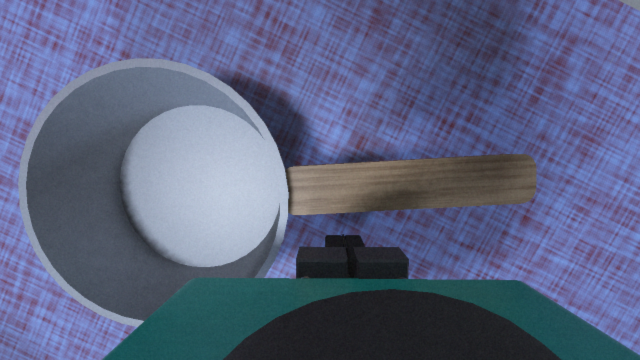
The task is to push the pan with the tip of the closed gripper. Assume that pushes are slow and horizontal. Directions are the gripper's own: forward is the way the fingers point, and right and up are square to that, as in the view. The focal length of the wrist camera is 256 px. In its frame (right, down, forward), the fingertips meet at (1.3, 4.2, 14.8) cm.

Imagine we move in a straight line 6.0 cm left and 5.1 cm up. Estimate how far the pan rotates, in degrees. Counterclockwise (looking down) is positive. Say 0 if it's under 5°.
31
